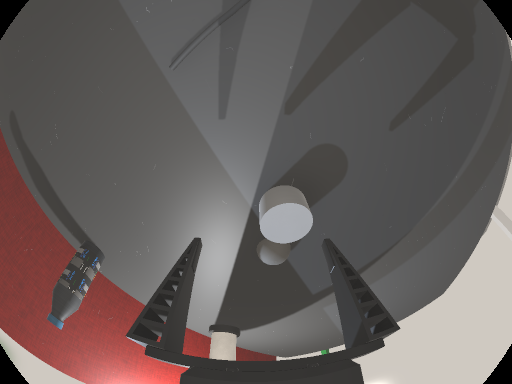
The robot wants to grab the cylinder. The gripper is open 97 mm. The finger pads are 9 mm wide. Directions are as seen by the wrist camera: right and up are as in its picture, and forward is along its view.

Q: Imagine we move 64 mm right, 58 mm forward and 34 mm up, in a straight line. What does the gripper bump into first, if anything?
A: The cylinder
